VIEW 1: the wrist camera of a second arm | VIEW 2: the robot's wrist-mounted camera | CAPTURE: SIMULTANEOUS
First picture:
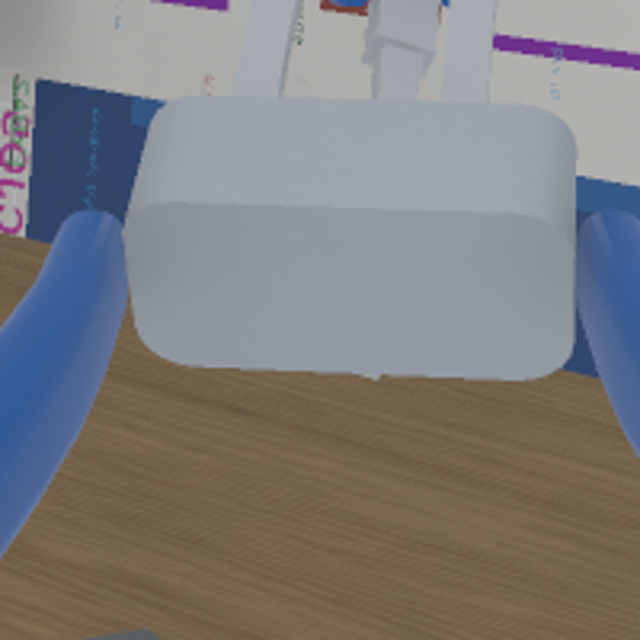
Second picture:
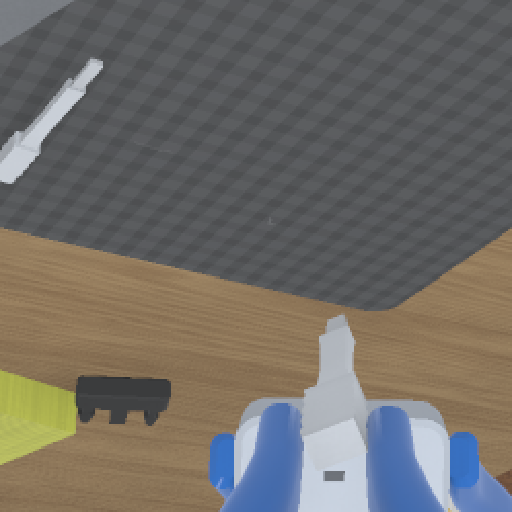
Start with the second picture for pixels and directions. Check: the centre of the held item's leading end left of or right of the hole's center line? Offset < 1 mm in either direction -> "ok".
ok
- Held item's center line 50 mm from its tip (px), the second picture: (335,400)
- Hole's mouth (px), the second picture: (334,476)
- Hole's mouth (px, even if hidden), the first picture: (349,171)
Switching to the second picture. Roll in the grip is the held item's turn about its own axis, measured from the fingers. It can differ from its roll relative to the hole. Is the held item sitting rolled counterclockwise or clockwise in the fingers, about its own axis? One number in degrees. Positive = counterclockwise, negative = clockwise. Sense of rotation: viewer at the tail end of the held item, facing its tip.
23
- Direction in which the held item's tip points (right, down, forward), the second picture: [0.02, -0.13, 0.99]
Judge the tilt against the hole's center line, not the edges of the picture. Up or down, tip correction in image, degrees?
Down 4°
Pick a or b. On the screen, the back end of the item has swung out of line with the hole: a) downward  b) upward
a
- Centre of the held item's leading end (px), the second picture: (336,321)
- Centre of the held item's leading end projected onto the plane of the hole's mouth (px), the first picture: (364,377)
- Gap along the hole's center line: 0.001 m
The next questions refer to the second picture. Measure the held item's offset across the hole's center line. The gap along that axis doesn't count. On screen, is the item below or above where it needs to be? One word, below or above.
above
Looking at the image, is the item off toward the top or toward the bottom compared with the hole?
It's off toward the top of the image.
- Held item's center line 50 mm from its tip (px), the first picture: (399,49)
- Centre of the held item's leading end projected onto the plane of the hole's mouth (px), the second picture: (336,320)
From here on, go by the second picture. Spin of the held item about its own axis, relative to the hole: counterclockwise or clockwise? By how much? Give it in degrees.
Counterclockwise, 23°
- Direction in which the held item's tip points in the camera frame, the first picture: [-0.09, 0.64, -0.76]
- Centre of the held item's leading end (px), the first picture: (365,372)
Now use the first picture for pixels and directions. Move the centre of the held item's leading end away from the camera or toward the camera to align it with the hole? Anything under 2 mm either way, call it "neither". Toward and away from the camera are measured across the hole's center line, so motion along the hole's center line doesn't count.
Toward
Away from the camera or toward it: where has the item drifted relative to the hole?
Away from it
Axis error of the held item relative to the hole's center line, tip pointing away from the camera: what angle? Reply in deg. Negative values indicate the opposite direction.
4
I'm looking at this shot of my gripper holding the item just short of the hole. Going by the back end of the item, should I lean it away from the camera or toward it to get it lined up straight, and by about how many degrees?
Away from the camera, 4°
